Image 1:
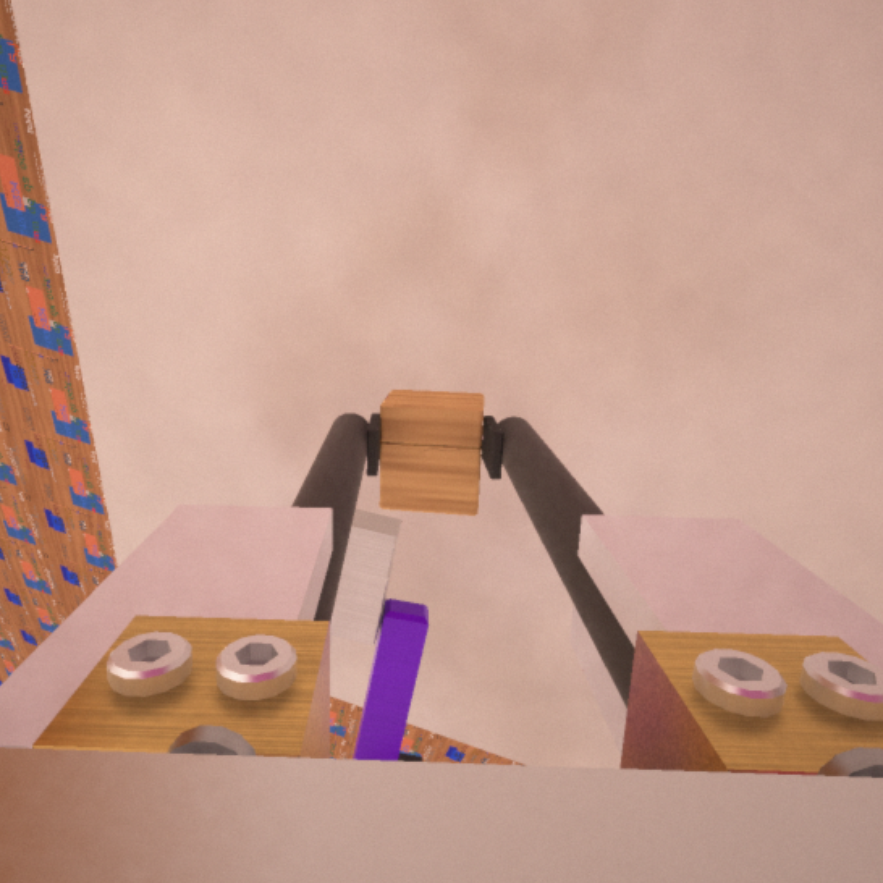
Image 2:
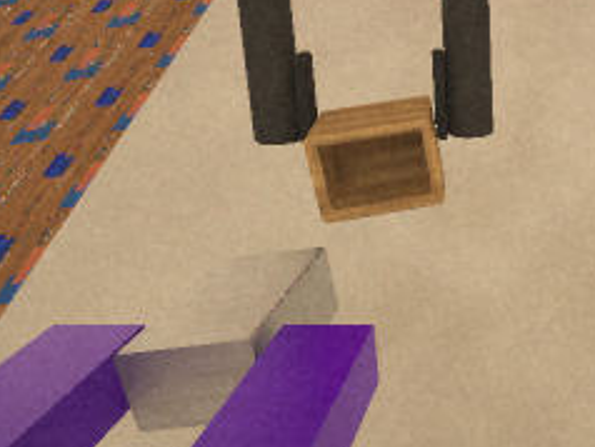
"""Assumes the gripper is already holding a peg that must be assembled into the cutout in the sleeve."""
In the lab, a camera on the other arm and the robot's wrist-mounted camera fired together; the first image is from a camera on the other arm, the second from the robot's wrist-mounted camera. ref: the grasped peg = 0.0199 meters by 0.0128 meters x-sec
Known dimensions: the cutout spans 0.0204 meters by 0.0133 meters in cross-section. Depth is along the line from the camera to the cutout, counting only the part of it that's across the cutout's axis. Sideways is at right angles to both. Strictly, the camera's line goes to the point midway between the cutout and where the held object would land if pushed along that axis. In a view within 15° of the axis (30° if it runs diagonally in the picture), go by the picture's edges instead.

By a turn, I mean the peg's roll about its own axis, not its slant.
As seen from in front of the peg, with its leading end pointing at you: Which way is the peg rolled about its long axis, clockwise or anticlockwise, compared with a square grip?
clockwise
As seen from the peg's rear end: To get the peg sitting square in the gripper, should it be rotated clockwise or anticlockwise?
clockwise
